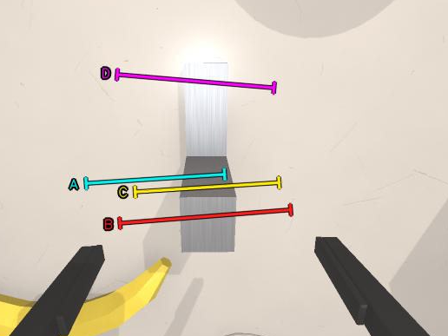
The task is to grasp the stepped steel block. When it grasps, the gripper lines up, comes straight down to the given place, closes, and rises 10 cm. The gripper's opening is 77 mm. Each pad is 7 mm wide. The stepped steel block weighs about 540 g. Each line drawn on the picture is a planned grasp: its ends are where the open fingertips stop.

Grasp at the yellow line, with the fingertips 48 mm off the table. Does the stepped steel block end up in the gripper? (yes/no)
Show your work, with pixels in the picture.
Open fingertips: [135, 191] and [279, 182]
Way in: clear.
The fingers overlap it by 22 mm from their tips.
Width at the pads: 26 mm
Once gripped, the pads press on it head-on.
Weight: about 540 g
Center of mass: [206, 174], 1 mm horizontally from the middle of where it's gripped
The pads can hold that.
Answer: yes
